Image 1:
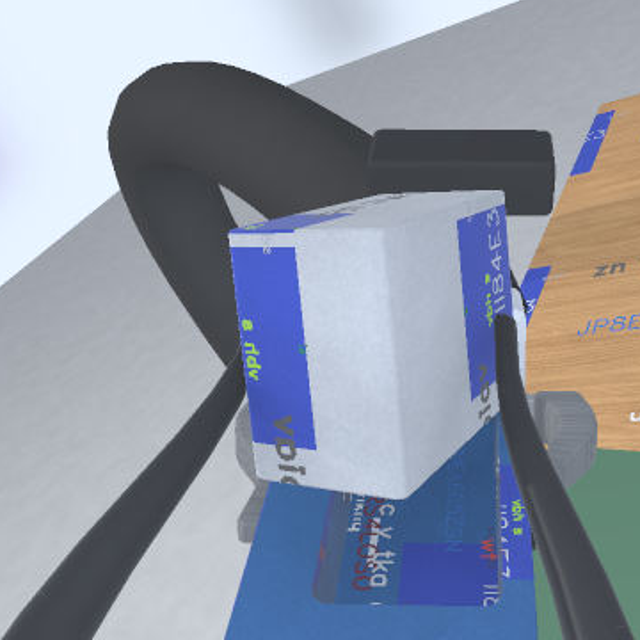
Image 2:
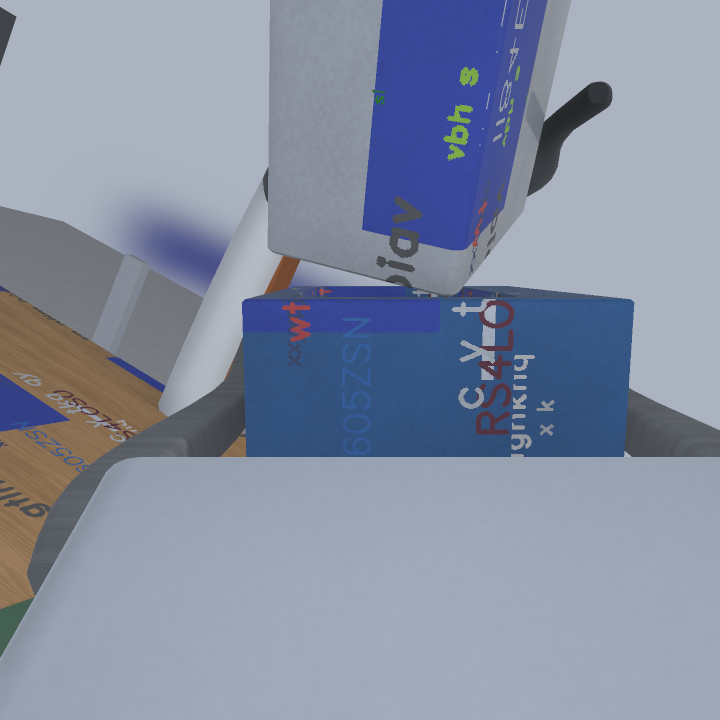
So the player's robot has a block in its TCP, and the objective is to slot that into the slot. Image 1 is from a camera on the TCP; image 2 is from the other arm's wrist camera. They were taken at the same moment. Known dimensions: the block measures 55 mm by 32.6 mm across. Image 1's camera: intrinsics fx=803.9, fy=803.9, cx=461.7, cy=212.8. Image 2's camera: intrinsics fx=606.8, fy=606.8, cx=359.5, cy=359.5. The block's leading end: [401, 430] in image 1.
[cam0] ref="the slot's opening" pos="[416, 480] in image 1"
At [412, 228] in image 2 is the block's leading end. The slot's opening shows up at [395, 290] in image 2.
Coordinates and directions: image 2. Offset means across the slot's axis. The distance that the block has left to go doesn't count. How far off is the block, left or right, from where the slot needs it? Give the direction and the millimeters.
3.2 mm right
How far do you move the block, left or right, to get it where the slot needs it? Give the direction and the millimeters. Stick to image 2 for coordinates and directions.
3.2 mm left
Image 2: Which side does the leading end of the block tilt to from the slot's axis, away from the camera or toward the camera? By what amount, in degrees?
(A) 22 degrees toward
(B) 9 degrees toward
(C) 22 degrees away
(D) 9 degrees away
C
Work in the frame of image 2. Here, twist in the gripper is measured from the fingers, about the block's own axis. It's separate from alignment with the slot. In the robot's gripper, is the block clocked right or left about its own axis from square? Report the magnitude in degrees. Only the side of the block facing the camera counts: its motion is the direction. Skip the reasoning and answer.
26 degrees left
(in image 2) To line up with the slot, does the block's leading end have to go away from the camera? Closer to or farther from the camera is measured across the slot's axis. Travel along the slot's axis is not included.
yes
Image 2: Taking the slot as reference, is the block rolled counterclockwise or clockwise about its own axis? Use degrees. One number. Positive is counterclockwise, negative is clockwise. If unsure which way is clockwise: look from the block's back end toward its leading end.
-23
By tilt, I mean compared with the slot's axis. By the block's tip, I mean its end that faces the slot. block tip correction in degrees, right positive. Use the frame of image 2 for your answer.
7
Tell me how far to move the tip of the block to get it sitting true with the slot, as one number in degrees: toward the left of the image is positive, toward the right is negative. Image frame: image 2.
-7°
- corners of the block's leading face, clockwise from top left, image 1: [255, 478], [399, 382], [518, 392], [404, 501]
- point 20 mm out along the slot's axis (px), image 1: [413, 409]
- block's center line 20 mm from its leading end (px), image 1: [392, 336]
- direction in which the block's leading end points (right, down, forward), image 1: [0.08, 0.99, 0.12]
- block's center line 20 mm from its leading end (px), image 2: [427, 117]
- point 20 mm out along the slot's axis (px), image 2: [396, 186]
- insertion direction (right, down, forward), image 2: [0.00, 0.99, 0.15]
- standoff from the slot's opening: 11.9 mm
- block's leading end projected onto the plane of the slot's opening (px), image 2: [412, 291]
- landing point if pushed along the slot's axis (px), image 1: [403, 472]
